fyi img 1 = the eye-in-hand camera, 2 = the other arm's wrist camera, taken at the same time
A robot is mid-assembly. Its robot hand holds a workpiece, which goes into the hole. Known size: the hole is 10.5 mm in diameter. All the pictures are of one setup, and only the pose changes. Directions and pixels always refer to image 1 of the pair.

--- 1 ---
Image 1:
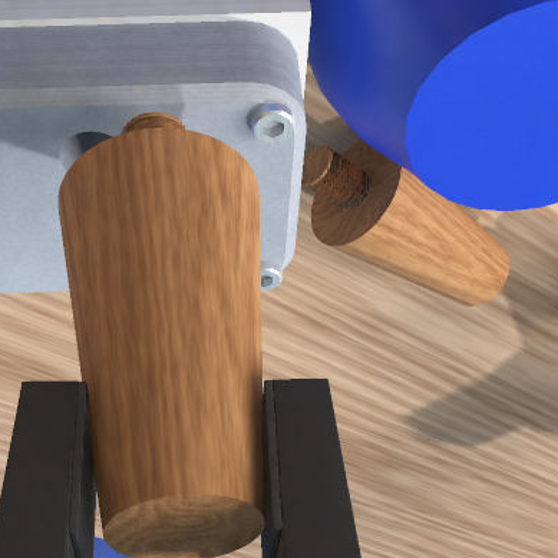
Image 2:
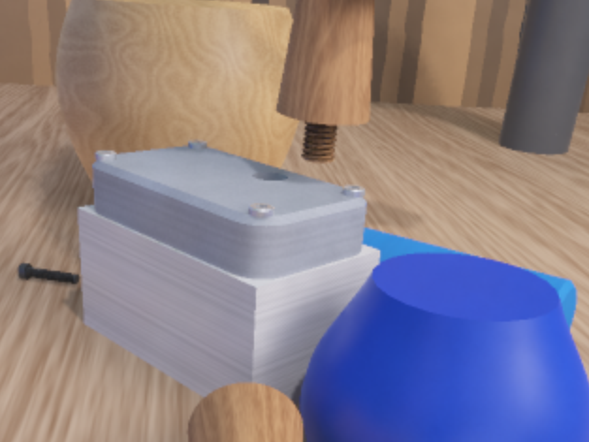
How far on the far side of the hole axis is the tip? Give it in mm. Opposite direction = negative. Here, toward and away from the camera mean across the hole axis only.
-10.4

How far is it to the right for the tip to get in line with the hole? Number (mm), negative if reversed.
-8.8
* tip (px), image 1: [154, 136]
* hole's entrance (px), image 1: [93, 157]

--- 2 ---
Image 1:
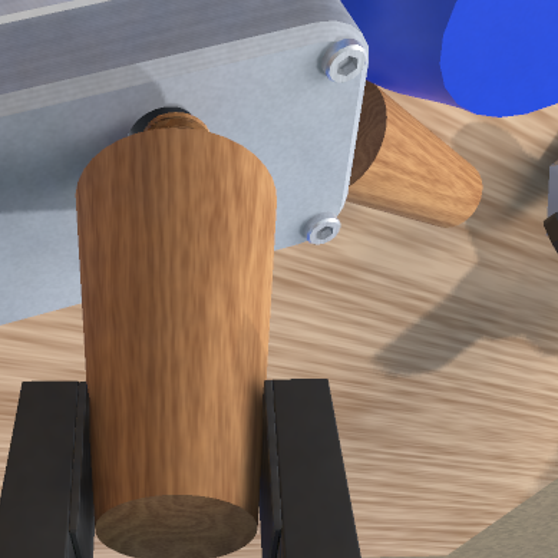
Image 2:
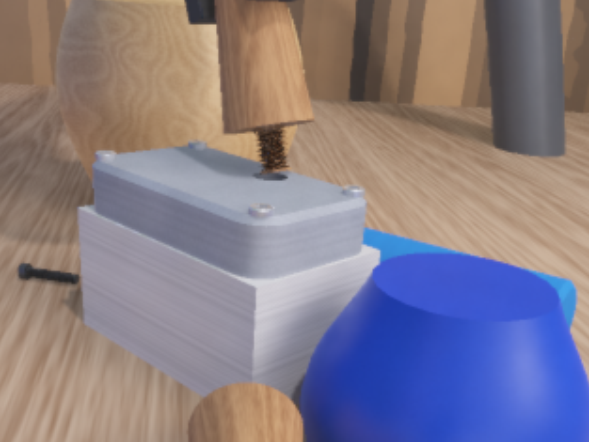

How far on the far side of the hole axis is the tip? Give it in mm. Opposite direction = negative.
-0.2

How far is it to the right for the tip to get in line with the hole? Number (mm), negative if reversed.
-1.8

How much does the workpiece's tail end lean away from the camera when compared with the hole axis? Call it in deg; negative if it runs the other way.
-5.5
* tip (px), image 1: [176, 137]
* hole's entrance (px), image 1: [162, 136]

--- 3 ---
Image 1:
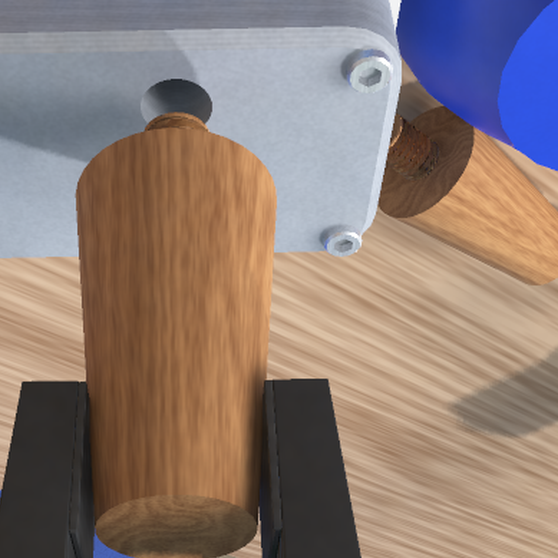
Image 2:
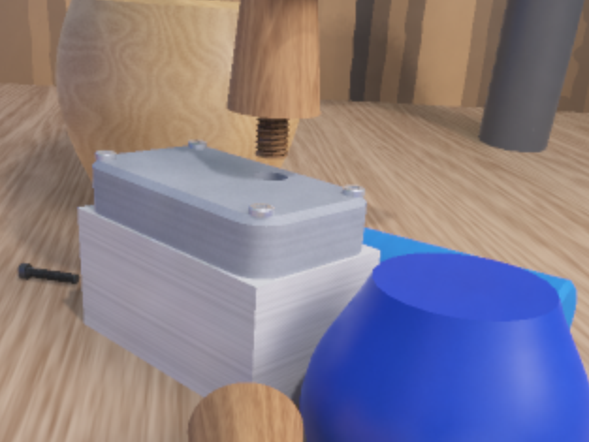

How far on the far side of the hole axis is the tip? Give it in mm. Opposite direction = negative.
0.0

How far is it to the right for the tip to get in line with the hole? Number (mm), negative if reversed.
0.0

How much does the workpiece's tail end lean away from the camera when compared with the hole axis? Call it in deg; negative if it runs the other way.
0.0
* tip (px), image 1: [176, 137]
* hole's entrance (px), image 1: [176, 107]

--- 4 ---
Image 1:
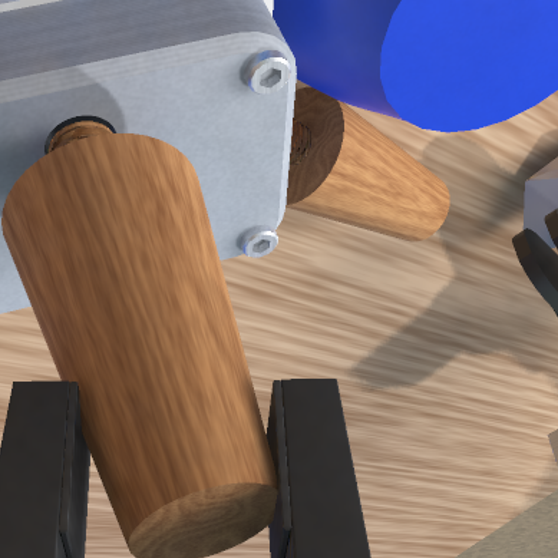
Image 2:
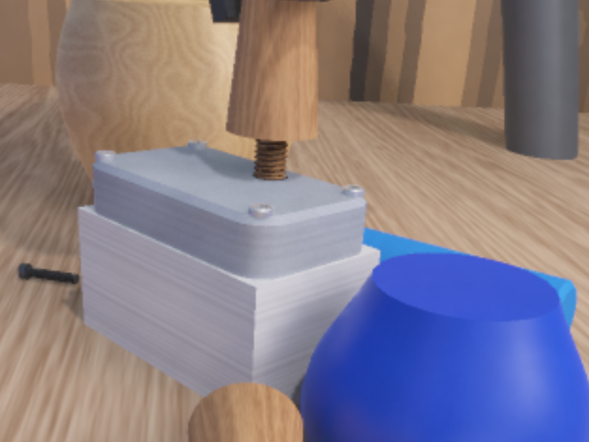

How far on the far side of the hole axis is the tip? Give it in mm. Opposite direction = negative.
0.2

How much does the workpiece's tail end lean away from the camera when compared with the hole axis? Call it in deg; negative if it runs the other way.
-0.2
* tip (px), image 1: [81, 146]
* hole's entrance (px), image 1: [81, 144]
